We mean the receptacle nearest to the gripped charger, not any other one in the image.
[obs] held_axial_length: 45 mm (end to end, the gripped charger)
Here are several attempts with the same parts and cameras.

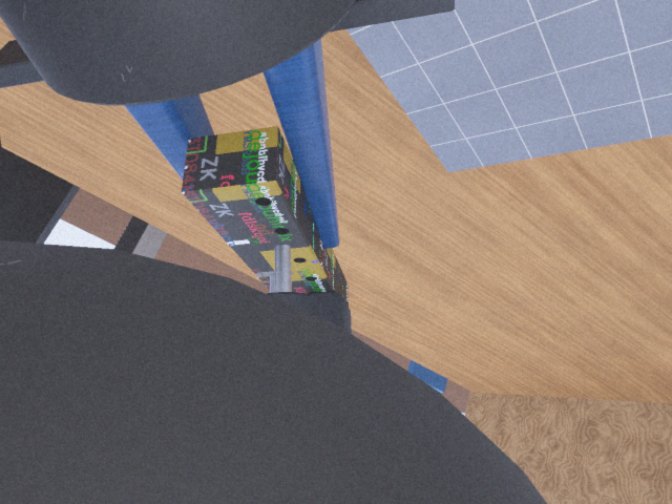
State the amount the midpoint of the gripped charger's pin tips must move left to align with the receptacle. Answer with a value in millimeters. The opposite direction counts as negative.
2.4
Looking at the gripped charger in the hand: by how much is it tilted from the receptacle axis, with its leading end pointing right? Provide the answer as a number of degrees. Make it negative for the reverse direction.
-2
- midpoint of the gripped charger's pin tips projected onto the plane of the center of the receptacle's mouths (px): (280, 216)
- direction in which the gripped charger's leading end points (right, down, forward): [-0.06, -0.89, 0.46]
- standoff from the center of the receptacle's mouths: 15.2 mm

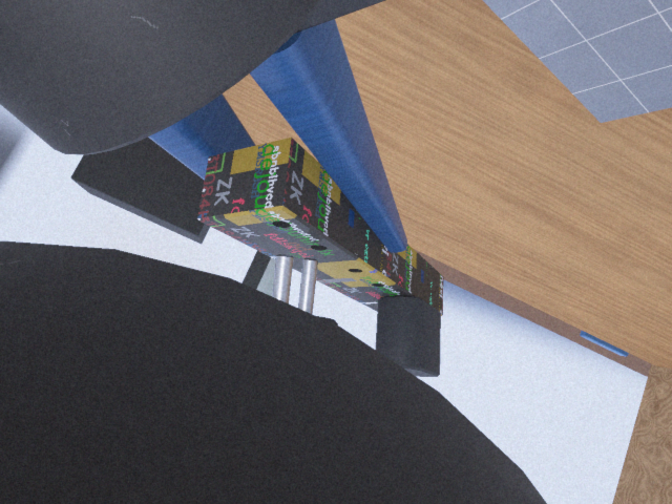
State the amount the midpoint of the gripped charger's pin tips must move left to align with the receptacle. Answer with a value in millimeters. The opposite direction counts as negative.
0.0
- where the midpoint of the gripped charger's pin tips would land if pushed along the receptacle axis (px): (301, 236)
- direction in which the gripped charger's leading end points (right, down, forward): [0.11, -0.99, 0.03]
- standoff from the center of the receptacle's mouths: 5.8 mm

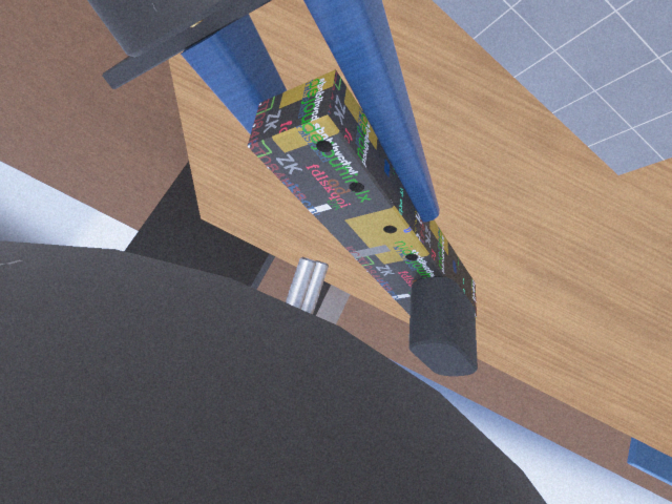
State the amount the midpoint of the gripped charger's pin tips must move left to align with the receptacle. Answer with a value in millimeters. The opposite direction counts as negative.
-3.1
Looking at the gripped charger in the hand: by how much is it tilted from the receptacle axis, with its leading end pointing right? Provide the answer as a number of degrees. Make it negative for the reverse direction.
10
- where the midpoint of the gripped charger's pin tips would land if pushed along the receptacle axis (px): (329, 177)
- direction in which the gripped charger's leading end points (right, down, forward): [0.31, -0.95, 0.01]
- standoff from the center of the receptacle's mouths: 29.6 mm

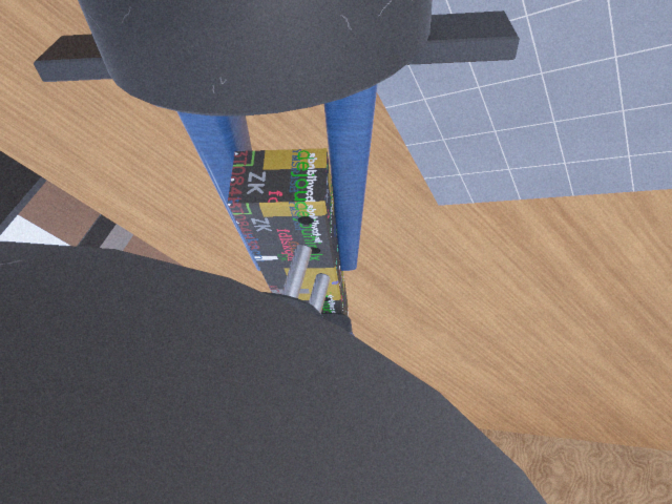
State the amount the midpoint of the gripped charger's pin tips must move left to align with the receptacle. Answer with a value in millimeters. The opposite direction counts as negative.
1.8
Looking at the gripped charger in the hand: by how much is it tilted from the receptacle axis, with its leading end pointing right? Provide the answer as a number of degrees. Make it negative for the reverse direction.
12
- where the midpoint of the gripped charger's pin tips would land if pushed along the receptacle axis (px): (316, 227)
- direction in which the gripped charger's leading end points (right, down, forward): [0.24, -0.89, 0.39]
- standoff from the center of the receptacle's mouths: 11.6 mm

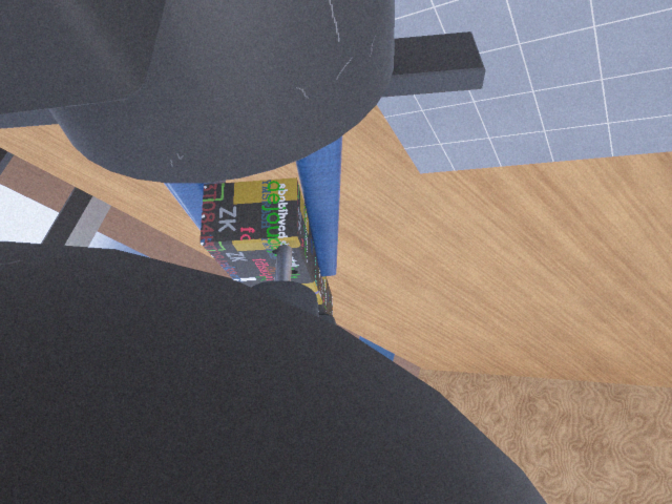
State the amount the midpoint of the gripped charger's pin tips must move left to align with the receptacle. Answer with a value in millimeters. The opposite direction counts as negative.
0.6
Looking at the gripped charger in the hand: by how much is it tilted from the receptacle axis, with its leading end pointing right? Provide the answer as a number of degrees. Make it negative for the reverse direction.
3
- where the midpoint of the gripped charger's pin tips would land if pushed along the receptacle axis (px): (287, 257)
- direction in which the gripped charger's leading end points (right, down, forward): [-0.01, -0.79, 0.62]
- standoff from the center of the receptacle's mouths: 3.5 mm

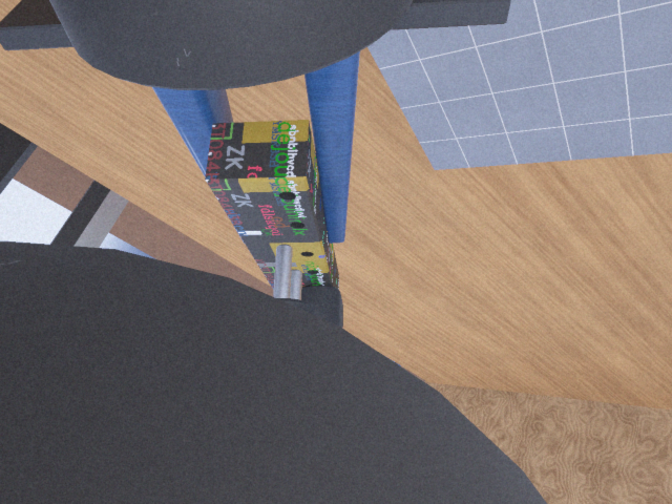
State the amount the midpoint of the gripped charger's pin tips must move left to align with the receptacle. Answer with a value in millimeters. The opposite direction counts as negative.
0.0
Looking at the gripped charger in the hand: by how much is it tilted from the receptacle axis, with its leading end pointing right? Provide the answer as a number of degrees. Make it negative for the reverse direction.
0
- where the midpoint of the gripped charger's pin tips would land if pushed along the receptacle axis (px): (292, 211)
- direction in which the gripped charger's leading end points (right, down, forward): [0.02, -0.92, 0.39]
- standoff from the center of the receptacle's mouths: 15.6 mm

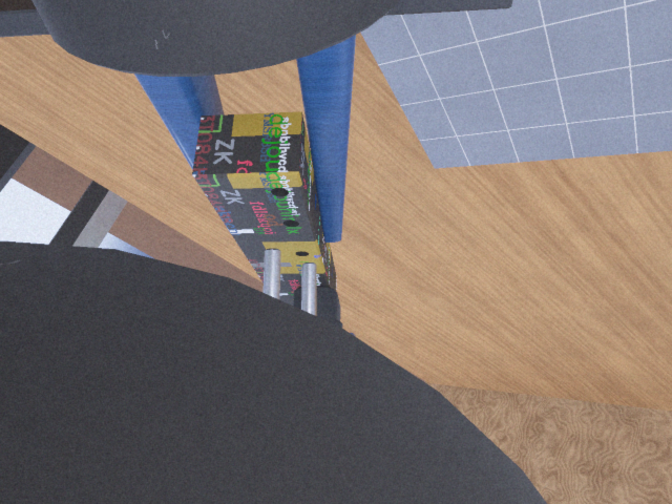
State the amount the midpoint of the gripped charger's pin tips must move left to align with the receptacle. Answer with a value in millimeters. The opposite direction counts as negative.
2.6
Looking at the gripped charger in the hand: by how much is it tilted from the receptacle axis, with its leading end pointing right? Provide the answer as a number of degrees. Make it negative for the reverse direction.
-2
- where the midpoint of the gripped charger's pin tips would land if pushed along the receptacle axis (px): (294, 213)
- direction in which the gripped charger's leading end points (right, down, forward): [0.00, -0.97, 0.24]
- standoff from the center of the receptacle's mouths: 13.6 mm

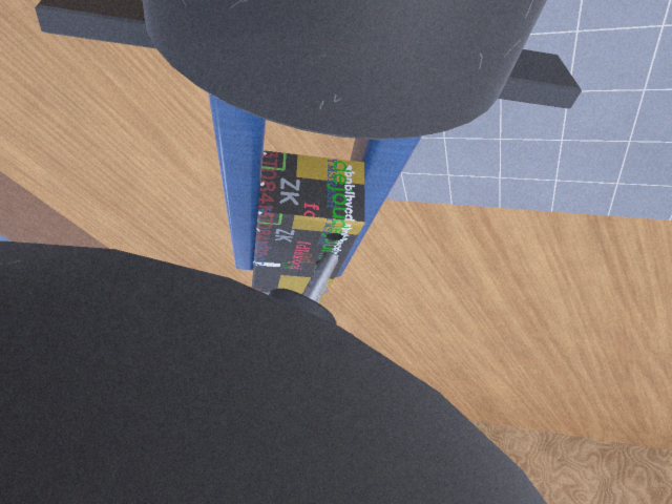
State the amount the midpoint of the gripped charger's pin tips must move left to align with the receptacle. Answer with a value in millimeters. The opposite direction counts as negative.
-0.4
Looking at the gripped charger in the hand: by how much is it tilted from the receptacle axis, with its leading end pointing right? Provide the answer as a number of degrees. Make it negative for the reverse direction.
24
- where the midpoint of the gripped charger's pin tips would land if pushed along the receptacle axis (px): (327, 253)
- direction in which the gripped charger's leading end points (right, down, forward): [0.42, -0.79, 0.44]
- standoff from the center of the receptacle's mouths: 4.9 mm
